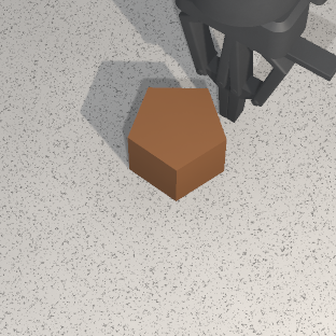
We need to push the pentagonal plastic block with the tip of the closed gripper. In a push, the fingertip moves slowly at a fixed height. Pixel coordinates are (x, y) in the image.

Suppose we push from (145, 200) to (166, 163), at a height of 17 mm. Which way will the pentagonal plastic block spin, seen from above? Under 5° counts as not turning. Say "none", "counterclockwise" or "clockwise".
none
